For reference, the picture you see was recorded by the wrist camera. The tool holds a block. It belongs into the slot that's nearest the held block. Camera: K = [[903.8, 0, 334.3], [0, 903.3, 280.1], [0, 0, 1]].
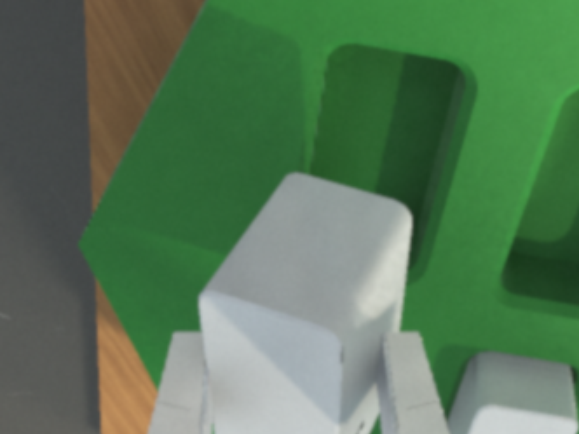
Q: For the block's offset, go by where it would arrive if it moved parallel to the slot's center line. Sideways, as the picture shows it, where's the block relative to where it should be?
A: Too far left
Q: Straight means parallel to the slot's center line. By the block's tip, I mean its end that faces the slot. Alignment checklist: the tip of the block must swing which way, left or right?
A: left
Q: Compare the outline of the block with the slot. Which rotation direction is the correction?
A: Clockwise
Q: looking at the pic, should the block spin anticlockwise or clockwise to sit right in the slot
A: clockwise
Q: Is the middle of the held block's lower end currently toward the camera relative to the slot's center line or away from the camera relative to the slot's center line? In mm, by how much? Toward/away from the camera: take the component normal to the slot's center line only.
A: 8.2 mm away
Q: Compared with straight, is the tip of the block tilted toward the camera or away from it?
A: The tip is tilted 5° toward the camera.
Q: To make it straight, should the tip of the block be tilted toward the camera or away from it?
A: The tip should be tilted 5° away from the camera.
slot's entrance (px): [375, 175]
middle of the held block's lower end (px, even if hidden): [343, 288]
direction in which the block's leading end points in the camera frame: [0.38, -0.65, 0.65]
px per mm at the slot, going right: 5.3
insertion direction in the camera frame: [0.09, -0.65, 0.75]
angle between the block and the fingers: 26°
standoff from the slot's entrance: 23.3 mm
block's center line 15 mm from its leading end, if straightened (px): [335, 349]
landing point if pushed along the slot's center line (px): [353, 208]
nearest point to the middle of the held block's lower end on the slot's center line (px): [366, 254]
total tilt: 18°
